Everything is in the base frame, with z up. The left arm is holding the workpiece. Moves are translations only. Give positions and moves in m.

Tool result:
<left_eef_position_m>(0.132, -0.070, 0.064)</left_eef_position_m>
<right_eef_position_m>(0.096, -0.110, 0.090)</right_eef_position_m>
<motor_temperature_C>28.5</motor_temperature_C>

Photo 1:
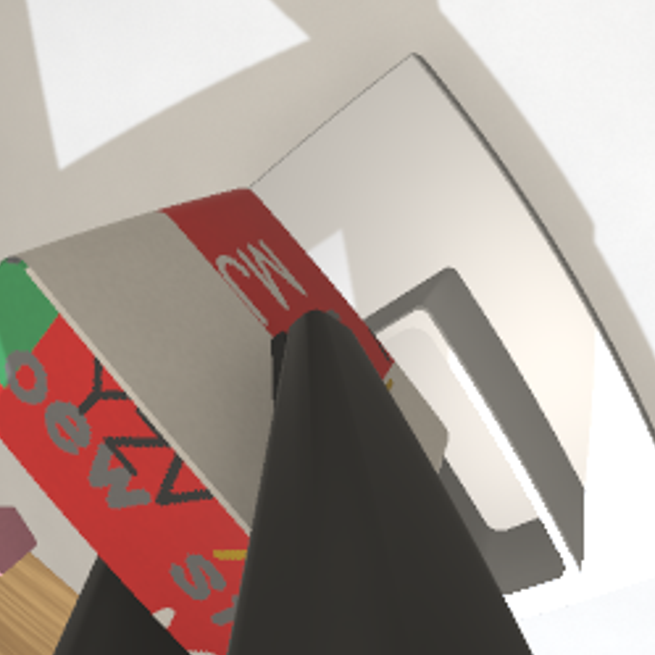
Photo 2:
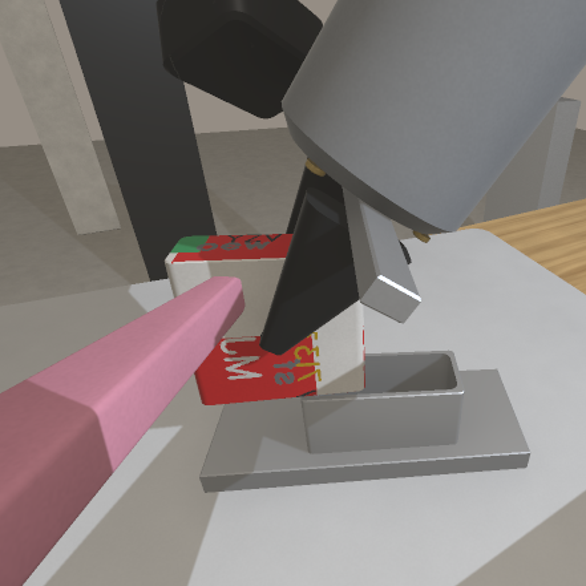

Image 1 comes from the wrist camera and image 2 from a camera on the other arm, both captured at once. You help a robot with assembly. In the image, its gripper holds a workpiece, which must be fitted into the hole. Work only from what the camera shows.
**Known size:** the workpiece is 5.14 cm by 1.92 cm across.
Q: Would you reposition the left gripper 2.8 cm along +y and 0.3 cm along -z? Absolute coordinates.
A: (0.132, -0.042, 0.061)
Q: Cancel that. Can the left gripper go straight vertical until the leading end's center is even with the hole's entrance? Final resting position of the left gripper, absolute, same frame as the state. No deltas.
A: (0.132, -0.070, 0.060)
